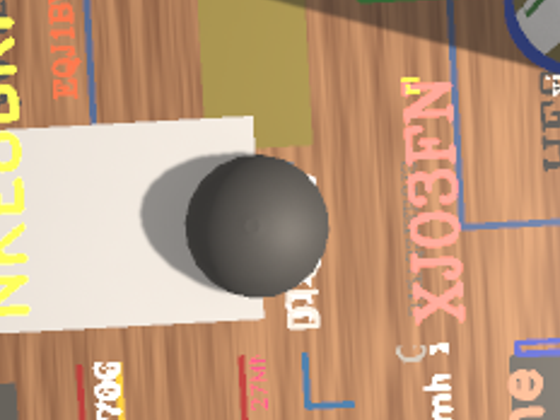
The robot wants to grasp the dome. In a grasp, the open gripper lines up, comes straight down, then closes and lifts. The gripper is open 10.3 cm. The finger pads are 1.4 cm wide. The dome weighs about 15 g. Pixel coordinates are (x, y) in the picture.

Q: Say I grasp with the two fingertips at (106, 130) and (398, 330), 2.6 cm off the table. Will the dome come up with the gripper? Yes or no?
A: No
